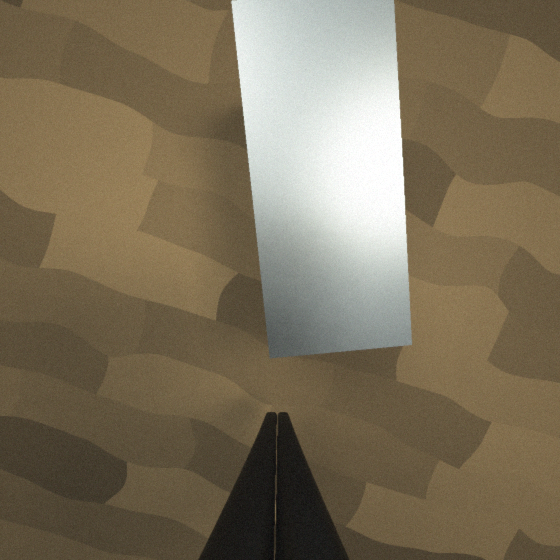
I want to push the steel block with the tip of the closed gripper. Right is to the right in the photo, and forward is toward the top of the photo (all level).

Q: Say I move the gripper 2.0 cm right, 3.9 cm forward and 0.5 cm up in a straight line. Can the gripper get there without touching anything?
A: No
